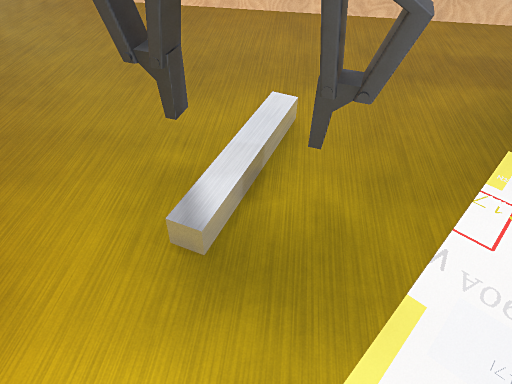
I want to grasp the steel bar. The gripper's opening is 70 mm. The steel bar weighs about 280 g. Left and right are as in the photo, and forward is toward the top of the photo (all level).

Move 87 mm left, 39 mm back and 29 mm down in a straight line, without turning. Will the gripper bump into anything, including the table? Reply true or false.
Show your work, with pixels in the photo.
Path of the gripper's tip: (244, 125) to (63, 215)
Height above the table: 28 mm to -1 mm
After 42 mm, a finger hits the steel bar at (241, 167).
Answer: true
